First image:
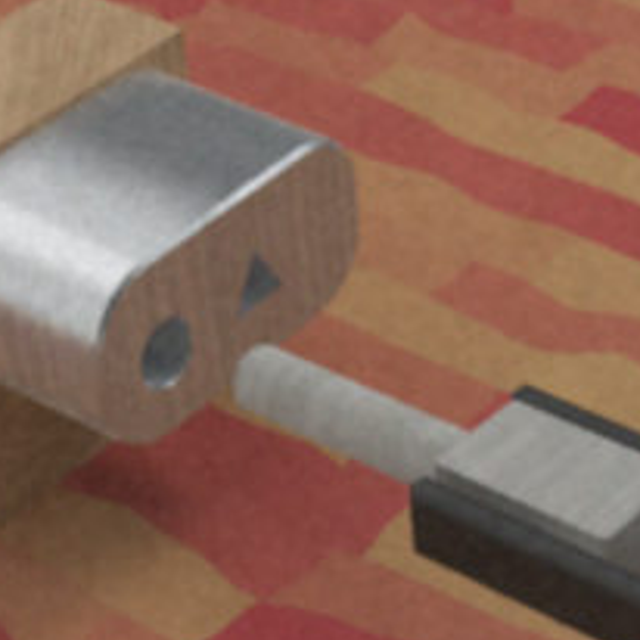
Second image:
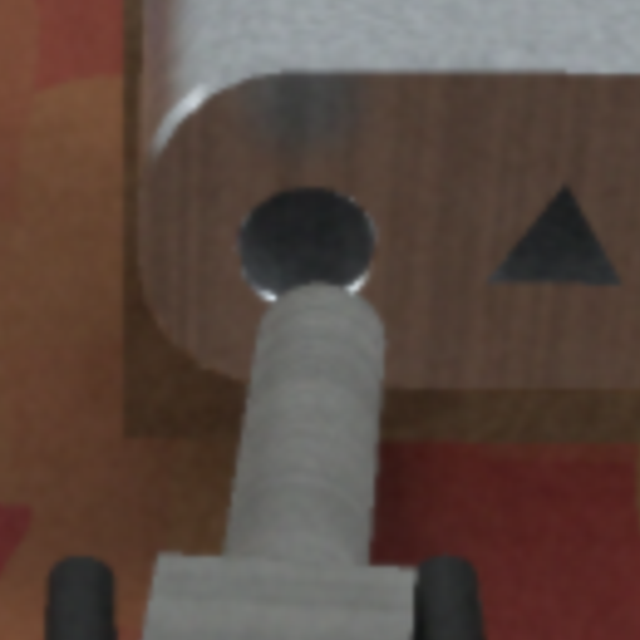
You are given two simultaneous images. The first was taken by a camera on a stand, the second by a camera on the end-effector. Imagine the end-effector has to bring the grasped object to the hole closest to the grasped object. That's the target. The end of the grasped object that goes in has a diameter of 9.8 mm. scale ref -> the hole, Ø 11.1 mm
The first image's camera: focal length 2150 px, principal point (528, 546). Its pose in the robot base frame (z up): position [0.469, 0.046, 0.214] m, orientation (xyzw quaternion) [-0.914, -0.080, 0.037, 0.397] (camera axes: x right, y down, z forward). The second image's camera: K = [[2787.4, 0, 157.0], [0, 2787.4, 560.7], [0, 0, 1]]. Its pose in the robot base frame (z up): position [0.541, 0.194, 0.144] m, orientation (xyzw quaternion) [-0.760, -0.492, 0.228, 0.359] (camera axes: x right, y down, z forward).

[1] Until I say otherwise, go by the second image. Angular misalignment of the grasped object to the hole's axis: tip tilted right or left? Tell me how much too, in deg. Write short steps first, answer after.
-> Tip at (321, 334)
30 mm back along its center line: (297, 544)
If it were straight, that would be at (339, 587)
The difference has a component of 38.7 px left
At about 14.72 px/mm, that's 38.7 / 14.72 = 2.6 mm
Its rear end leans asin(2.6 / 30) = 5° that way, so its tip points right
=> Right, 5 deg
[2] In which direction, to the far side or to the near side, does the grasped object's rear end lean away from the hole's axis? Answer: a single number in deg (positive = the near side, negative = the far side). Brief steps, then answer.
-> If it were straight, the grasped object would be seen about 35° from end-on
It's seen about 28° from end-on
Its rear end leans 35 - 28 = 7° to the near side, so its tip points to the far side
=> 7
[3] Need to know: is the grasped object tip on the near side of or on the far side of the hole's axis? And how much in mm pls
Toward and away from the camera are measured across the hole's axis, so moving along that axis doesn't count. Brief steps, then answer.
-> The second image: tip at (321, 334), hole at (306, 248)
The first image: tip at (253, 374), hole at (168, 352)
Let g be the gap along the axis, d the offset away from the second image's camera, and s the offset to the right in the second image
s ≈ 0.8 mm
In the second image it looks 6.7 mm out along the axis: 0.55 g + 0.84 d = 6.7
In the first image it looks 12.3 mm out along the axis: 0.81 g + 0.47 d + 0.35 s = 12.3
Solving: g = 16.5 mm, d = -2.8 mm
=> Near side, 2.8 mm
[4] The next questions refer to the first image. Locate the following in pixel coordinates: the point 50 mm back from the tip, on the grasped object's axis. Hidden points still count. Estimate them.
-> (513, 492)
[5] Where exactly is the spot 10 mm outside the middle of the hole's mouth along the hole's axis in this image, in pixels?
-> (219, 376)
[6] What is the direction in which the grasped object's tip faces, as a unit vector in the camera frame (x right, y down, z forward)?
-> [-0.75, -0.35, 0.55]
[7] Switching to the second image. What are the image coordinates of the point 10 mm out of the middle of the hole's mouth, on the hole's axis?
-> (311, 318)
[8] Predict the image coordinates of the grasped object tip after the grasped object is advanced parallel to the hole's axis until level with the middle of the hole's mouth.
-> (314, 218)
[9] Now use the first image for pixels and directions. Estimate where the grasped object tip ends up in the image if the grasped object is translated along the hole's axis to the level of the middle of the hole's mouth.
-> (167, 335)
